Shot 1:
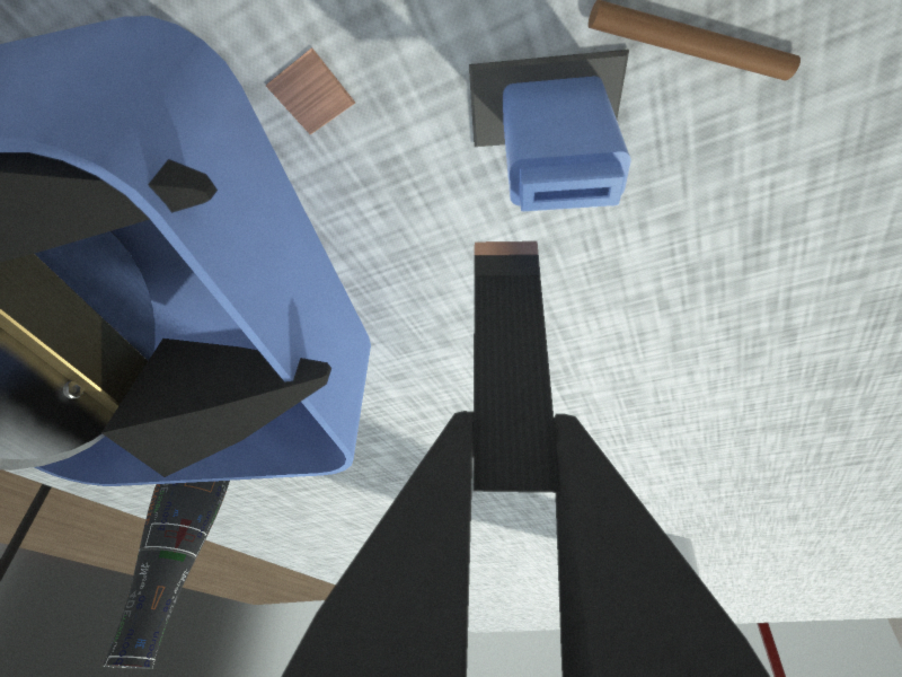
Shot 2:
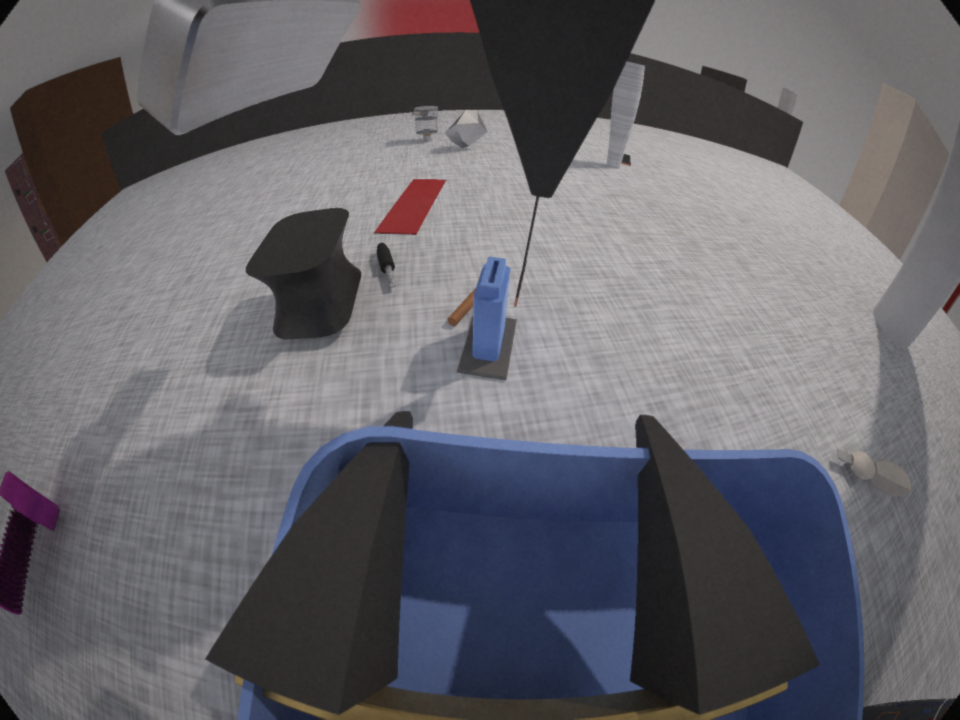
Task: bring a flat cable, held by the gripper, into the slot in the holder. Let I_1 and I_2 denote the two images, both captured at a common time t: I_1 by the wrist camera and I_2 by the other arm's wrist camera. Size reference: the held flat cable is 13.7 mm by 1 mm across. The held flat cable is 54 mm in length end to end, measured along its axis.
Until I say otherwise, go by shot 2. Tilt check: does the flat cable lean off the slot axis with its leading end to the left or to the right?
left
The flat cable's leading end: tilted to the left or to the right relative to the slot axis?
left
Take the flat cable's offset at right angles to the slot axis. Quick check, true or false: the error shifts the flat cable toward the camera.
True
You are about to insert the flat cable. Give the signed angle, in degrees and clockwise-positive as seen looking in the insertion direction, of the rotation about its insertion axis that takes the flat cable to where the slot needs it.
-3°
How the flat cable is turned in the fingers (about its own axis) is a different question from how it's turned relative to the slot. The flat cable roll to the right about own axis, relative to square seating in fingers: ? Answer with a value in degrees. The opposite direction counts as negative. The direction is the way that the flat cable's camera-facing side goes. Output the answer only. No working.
0
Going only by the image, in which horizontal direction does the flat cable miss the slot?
Rightward
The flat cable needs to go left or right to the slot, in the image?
Left
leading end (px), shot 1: (505, 243)
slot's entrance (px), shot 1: (571, 194)
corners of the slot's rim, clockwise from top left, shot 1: (534, 193), (609, 187), (608, 196), (534, 201)
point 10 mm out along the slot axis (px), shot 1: (578, 226)
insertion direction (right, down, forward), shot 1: [0.02, -0.79, 0.61]
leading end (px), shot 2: (518, 294)
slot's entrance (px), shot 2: (493, 270)
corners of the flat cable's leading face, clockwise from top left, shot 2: (519, 282), (522, 282), (516, 307), (513, 306)
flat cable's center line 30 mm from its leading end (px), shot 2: (533, 218)
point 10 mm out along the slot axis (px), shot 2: (495, 248)
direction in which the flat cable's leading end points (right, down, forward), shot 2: [-0.09, 0.63, 0.77]
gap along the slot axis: 1.1 mm
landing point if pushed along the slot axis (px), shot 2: (517, 296)
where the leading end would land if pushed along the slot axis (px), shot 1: (505, 239)
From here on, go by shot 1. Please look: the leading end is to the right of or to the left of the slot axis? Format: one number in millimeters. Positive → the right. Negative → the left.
-14.8
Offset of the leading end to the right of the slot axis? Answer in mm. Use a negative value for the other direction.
-14.8
